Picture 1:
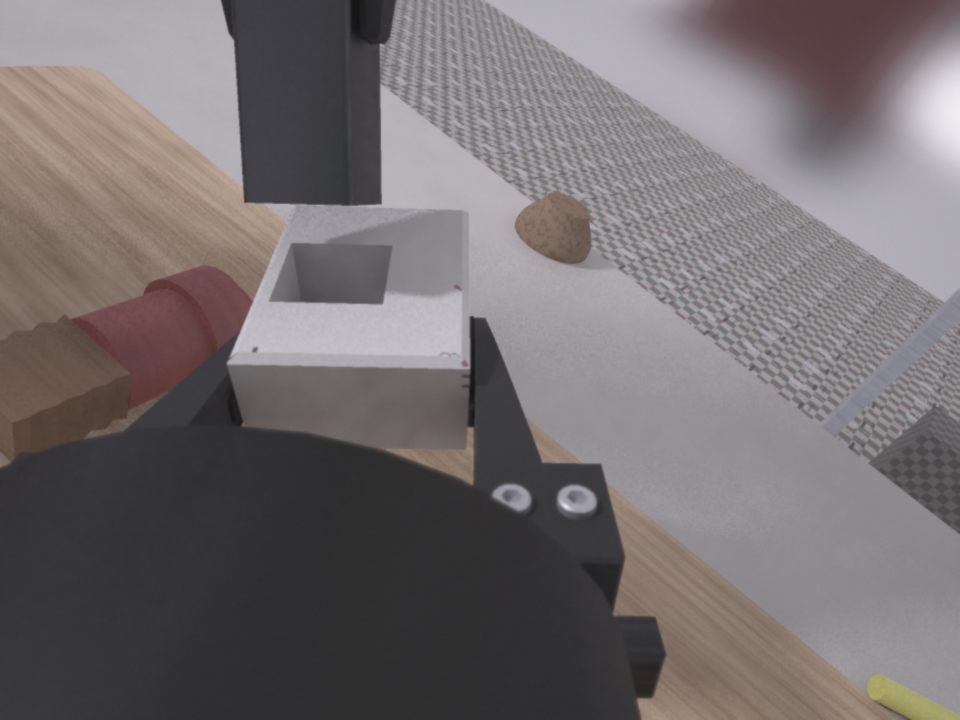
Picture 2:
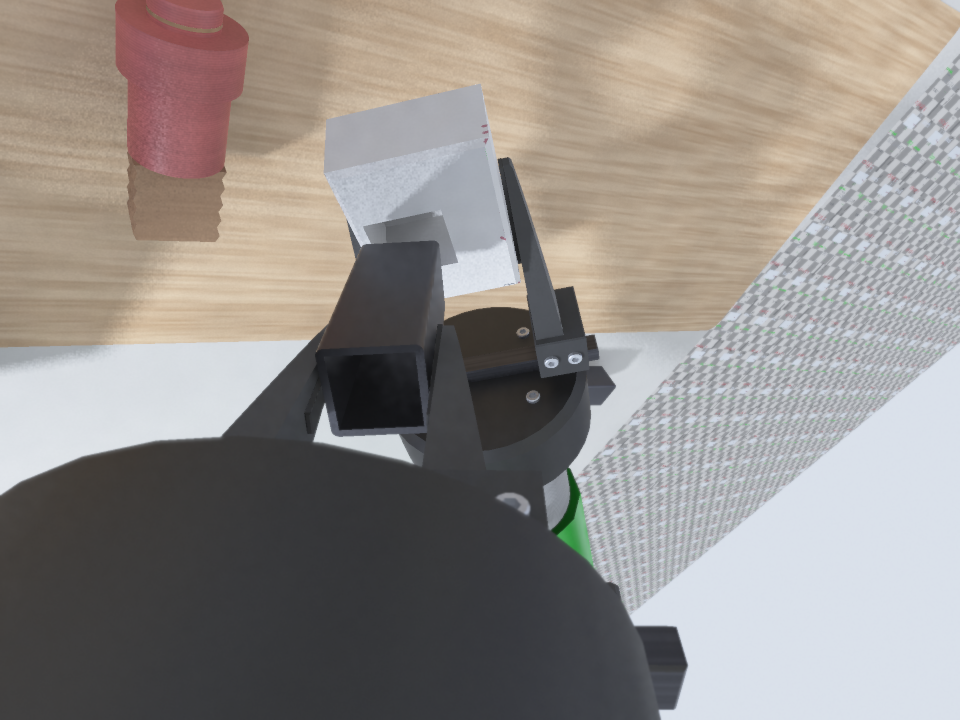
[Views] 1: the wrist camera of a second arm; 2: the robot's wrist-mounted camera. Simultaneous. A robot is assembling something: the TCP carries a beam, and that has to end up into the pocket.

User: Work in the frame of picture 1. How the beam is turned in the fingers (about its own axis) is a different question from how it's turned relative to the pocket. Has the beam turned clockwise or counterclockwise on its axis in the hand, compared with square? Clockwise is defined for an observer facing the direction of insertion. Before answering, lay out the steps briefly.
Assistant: Across its leading end, its midline runs from [265, 202] to [369, 205]
Square in the fingers, that would run from [267, 202] to [368, 205]
So it's rolled about 4° counterclockwise
Final answer: Counterclockwise

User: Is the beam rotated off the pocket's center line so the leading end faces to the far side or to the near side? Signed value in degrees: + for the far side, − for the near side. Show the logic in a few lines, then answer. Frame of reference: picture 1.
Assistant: If it were straight, the beam would be seen about 63° from end-on
It's seen about 89° from end-on
Its tail end leans 89 - 63 = 26° to the far side, so its leading end points to the near side
Final answer: -26

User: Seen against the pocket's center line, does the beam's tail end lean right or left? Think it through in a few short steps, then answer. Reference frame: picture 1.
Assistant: Leading end at [317, 203]
30 mm back along its center line: [310, 27]
If it were straight, that would be at [293, 28]
The difference has a component of 17.4 px right
At about 6.19 px/mm, that's 17.4 / 6.19 = 2.8 mm
Its tail end leans asin(2.8 / 30) = 5° that way, so its leading end points left
Final answer: Right

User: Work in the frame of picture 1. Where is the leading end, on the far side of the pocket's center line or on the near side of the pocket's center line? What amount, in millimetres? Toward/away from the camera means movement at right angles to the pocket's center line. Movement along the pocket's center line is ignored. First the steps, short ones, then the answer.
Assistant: Picture 1: leading end at [317, 203], pocket at [334, 271]
Picture 2: leading end at [404, 279], pocket at [412, 245]
Let g be the gap along the axis, d the offset away from picture 1's camera, and s the offset to the right in picture 1
s ≈ -1.6 mm
In picture 1 it looks 12.8 mm out along the axis: 0.84 g + 0.54 d = 12.8
In picture 2 it looks 8.5 mm out along the axis: 0.72 g - 0.62 d - 0.31 s = 8.5
Solving: g = 13.5 mm, d = 2.7 mm
Final answer: Far side, 2.7 mm

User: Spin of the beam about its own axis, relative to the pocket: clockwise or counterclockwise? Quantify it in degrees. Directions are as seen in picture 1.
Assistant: Clockwise, 9 degrees

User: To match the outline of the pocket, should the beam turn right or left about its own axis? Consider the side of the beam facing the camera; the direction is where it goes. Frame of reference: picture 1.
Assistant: Right
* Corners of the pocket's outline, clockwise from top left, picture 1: [291, 242], [392, 245], [383, 304], [268, 301]
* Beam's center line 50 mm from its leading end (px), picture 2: [378, 383]
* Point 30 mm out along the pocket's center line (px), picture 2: [417, 334]
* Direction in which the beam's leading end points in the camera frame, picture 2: [0.00, -0.51, 0.86]
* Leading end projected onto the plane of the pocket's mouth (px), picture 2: [402, 241]
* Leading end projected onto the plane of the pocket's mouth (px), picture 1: [325, 265]

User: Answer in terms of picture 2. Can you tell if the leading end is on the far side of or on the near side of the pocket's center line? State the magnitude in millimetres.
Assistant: Near side, 1.8 mm
